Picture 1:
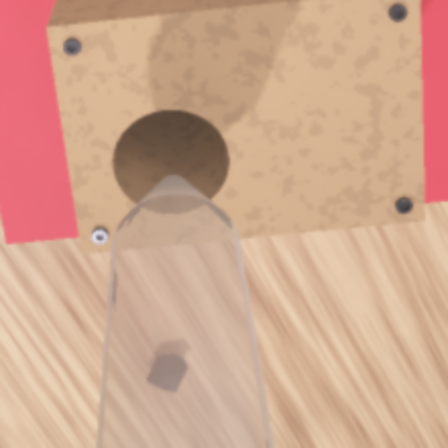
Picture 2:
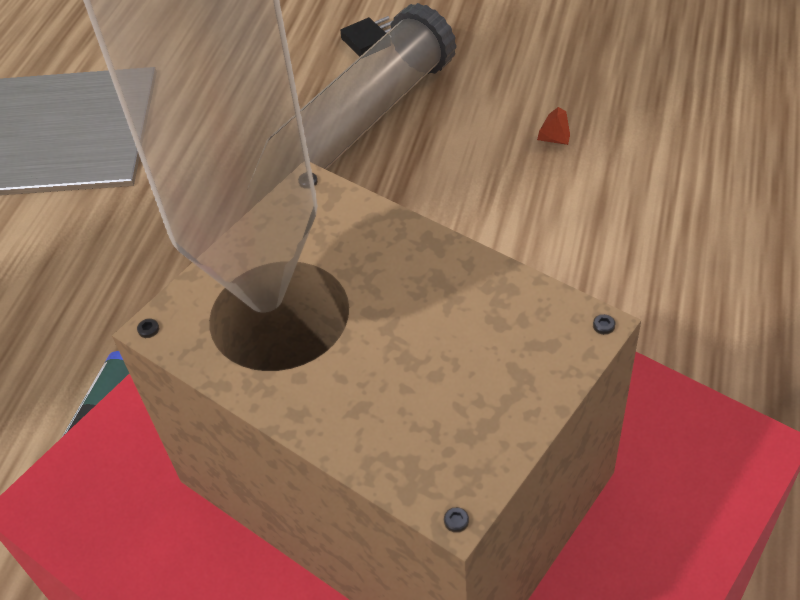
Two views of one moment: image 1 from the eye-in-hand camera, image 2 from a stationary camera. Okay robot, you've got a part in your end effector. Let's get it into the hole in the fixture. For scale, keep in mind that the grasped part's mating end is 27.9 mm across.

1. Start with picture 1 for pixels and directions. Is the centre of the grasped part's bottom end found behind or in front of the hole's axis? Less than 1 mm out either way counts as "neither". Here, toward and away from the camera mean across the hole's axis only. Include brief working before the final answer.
Picture 1: tip at (173, 187), hole at (171, 162)
Picture 2: tip at (265, 299), hole at (279, 313)
Let g be the gap along the axis, d the offset away from picture 1's camera, and s the offset to the right in picture 1
s ≈ 0.3 mm
In picture 1 it looks 5.9 mm out along the axis: 0.5 g + 0.87 d = 5.9
In picture 2 it looks 3.6 mm out along the axis: 0.65 g - 0.43 d - 0.63 s = 3.6
Solving: g = 7.5 mm, d = 2.5 mm
=> Behind

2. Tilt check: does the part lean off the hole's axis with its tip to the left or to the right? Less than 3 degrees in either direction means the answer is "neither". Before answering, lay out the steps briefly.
Tip at (173, 187)
50 mm back along its center line: (179, 333)
If it were straight, that would be at (180, 333)
The difference has a component of 0.7 px to the left
At about 5.38 px/mm, that's 0.7 / 5.38 = 0.1 mm
Its tail end leans asin(0.1 / 50) = 0° that way
=> neither
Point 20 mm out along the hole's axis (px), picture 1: (173, 207)
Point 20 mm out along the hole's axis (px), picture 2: (262, 249)
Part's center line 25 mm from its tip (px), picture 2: (242, 212)
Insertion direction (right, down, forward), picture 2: [0.07, 0.64, 0.77]
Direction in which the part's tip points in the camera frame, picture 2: [0.07, 0.64, 0.77]
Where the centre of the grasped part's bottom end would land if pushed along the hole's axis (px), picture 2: (271, 321)
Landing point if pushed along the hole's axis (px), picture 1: (172, 171)

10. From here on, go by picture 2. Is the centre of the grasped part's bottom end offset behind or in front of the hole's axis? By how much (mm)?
1.6 mm in front

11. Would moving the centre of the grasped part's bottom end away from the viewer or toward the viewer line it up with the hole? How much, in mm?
1.6 mm away

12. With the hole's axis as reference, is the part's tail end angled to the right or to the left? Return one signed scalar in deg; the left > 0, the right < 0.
0
